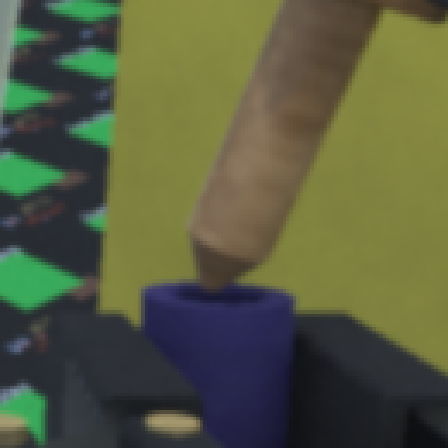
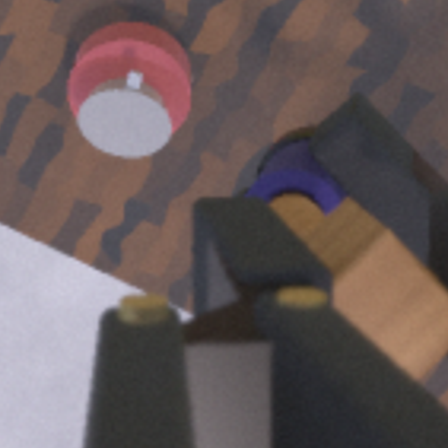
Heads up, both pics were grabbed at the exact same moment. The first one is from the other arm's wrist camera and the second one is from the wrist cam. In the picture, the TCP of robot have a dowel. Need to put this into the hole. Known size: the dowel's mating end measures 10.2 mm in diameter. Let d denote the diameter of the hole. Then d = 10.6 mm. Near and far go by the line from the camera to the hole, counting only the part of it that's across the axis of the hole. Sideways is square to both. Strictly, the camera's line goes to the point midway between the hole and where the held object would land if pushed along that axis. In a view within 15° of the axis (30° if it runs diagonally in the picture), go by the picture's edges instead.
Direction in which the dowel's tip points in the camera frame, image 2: [-0.02, -0.17, 0.98]
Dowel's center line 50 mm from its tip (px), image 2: (369, 309)
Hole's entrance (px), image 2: (292, 220)
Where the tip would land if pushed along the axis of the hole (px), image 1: (208, 291)
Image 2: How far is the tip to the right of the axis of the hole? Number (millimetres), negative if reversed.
-1.8
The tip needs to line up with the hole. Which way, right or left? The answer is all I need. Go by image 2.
Right
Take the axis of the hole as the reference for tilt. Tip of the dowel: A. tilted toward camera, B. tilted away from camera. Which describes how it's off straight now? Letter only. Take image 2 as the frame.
B
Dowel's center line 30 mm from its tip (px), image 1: (313, 49)
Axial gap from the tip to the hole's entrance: 0.6 mm
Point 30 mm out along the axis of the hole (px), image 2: (263, 273)
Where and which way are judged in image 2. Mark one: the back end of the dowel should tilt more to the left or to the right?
left
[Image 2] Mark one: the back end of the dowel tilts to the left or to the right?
right
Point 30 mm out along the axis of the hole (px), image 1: (231, 36)
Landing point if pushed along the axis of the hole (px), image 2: (282, 215)
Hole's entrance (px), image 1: (217, 294)
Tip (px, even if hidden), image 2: (282, 216)
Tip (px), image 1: (208, 287)
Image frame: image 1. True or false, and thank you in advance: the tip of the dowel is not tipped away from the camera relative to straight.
False
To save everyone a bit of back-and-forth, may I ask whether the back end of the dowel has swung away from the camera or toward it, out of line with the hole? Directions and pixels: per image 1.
Toward
